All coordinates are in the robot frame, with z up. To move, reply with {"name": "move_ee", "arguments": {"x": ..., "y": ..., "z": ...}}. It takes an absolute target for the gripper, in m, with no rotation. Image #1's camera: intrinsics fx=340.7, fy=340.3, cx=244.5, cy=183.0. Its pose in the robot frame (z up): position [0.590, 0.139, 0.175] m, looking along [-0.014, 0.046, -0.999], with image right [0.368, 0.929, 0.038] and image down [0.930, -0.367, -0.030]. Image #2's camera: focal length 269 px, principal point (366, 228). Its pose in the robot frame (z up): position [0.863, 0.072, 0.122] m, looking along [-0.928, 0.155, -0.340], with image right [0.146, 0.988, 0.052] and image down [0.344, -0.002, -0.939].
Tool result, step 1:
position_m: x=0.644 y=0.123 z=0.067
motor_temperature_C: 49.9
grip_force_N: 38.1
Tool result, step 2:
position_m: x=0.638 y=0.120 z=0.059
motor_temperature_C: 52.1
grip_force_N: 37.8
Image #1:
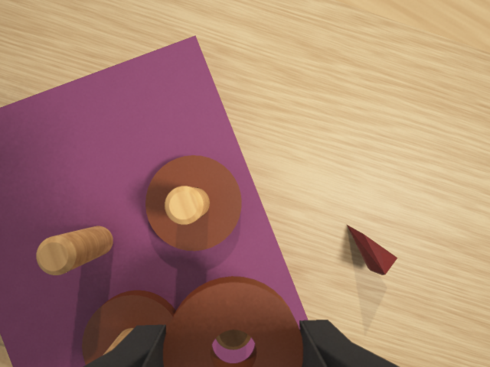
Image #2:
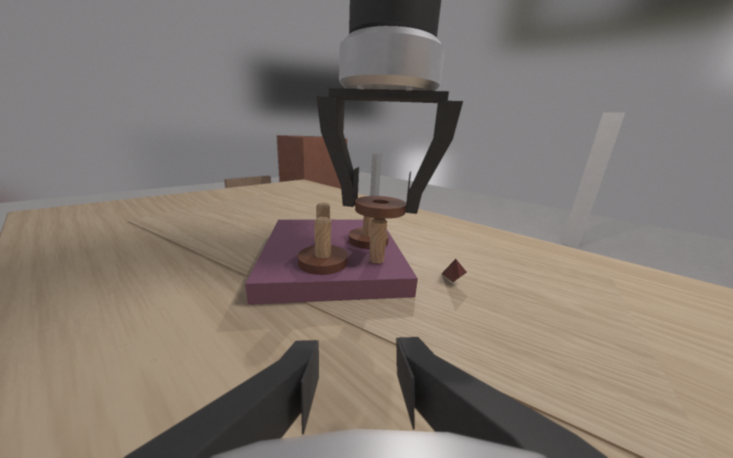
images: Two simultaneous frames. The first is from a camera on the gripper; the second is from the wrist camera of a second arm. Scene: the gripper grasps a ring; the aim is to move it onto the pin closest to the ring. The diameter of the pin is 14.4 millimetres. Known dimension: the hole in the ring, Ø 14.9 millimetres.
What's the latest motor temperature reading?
52.1 C

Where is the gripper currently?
x=0.638 y=0.120 z=0.059

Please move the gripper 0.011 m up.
{"name": "move_ee", "arguments": {"x": 0.638, "y": 0.120, "z": 0.070}}
